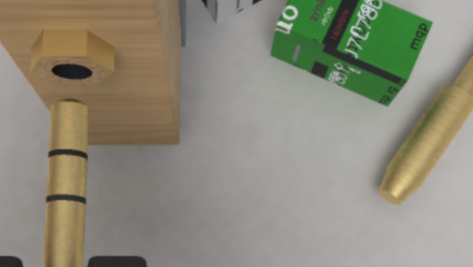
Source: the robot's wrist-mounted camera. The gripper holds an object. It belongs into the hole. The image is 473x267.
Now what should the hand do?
It's lined up and straight, so push it straight in.
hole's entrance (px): [72, 71]
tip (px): [70, 102]
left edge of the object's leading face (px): [56, 101]
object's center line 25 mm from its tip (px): [64, 249]
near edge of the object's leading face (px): [70, 98]
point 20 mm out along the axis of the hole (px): [67, 185]
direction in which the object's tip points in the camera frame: [0.00, -0.98, 0.19]
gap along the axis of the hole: 5.6 mm
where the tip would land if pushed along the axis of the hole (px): [71, 71]
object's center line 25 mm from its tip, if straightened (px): [64, 249]
